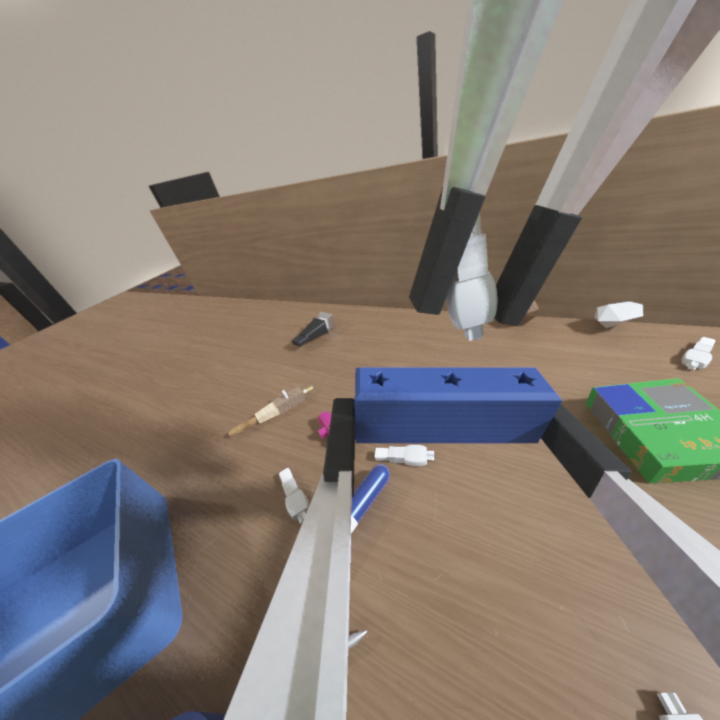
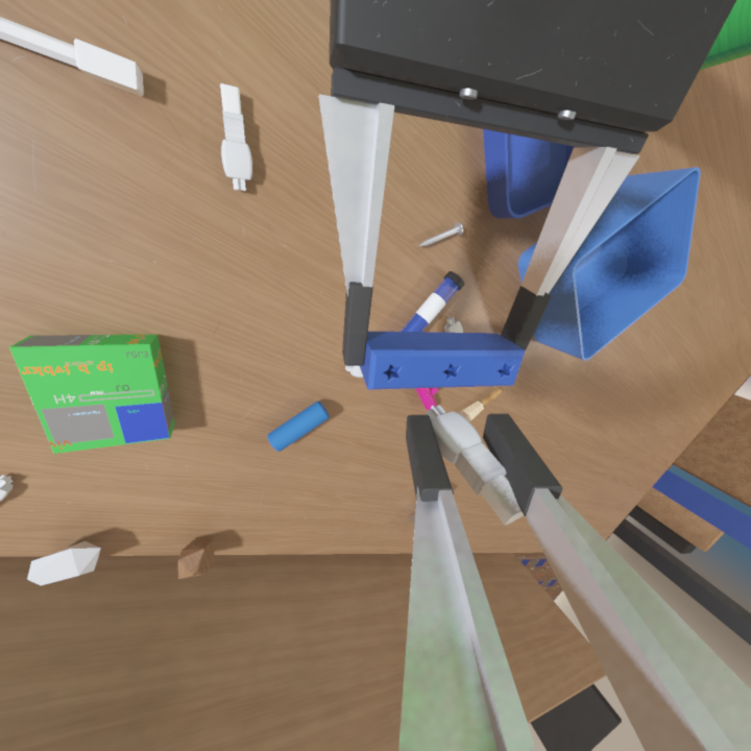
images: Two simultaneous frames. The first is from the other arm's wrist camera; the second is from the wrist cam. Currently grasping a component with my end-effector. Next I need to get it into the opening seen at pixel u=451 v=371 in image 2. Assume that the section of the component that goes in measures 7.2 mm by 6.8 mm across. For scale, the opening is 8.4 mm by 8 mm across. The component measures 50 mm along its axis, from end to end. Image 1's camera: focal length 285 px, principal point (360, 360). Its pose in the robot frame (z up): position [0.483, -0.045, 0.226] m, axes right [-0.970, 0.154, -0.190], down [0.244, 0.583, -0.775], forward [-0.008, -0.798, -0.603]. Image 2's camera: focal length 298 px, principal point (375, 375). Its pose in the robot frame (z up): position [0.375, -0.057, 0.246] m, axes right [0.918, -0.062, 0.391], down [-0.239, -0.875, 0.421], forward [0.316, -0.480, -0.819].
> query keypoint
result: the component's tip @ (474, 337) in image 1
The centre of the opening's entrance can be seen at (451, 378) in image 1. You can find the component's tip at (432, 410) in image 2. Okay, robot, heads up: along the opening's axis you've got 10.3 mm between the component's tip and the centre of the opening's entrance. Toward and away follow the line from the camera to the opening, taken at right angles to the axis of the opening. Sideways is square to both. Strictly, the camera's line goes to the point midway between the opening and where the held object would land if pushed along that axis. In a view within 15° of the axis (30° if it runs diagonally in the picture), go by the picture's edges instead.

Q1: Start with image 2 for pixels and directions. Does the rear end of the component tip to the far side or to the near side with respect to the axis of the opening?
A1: far side

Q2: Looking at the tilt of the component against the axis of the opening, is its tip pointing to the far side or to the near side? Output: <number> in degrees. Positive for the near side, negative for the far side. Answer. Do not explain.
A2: 18

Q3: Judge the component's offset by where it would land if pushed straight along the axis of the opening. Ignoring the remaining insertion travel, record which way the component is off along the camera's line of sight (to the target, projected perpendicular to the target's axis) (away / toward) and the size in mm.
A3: Away, 2.5 mm

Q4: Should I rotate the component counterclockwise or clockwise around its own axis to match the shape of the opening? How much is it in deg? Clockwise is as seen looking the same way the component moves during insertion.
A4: clockwise, 4°
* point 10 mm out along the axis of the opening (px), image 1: (456, 357)
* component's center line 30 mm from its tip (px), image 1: (467, 260)
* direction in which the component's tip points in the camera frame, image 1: [0.25, 0.88, 0.40]
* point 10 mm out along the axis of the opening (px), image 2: (461, 382)
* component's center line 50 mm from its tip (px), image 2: (518, 515)
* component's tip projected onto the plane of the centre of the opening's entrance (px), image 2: (424, 398)
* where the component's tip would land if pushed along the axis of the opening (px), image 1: (468, 358)

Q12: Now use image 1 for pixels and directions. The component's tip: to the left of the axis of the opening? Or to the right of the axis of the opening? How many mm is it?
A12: right, 4.5 mm

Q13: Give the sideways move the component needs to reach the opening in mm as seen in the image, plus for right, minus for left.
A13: -4.5 mm

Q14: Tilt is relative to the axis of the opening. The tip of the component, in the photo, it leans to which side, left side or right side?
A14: right
